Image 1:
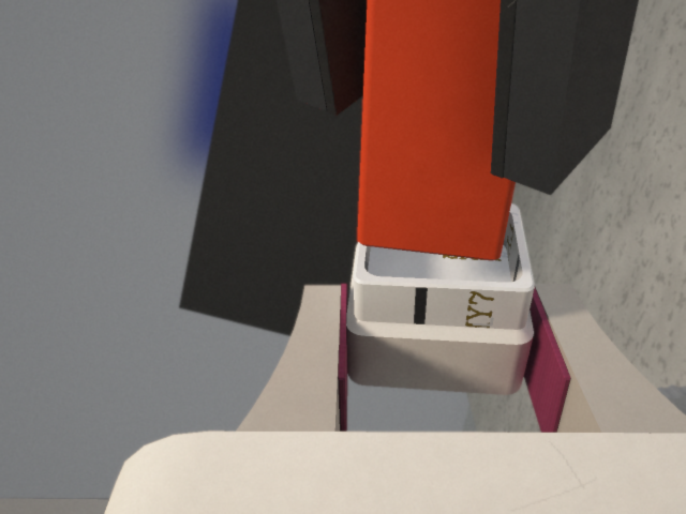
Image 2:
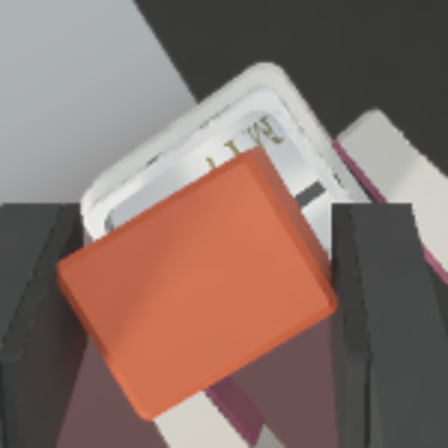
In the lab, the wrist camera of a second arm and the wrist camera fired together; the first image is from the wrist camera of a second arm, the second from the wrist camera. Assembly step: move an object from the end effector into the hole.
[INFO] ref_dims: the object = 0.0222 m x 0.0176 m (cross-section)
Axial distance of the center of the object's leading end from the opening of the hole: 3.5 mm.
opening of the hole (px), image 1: (441, 239)
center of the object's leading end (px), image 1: (430, 226)
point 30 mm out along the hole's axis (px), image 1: (456, 70)
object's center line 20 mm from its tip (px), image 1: (444, 112)
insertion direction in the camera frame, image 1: [0.04, 0.77, 0.63]
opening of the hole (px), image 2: (228, 229)
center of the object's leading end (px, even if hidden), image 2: (219, 252)
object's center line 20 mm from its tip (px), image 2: (209, 267)
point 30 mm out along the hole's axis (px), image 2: (219, 277)
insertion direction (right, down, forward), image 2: [0.00, -0.19, 0.98]
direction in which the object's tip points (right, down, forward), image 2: [0.02, -0.09, 1.00]
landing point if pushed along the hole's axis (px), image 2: (220, 247)
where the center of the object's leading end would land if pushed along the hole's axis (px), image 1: (429, 243)
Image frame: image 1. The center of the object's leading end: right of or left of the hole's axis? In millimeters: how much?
2.0 mm left
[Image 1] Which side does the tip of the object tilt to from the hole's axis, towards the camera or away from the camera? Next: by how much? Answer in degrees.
5 degrees towards
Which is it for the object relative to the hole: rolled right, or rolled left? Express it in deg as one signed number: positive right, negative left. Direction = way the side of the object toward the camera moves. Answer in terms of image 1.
-4
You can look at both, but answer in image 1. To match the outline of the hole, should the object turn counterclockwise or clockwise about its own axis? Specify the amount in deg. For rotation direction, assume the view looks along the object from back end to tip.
4 degrees counterclockwise
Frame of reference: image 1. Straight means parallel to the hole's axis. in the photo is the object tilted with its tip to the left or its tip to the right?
left
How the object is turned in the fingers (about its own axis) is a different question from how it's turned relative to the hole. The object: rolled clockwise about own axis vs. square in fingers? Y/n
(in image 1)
no
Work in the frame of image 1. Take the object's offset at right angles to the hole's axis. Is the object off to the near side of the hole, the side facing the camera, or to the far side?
near
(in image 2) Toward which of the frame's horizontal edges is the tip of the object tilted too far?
Toward the bottom edge
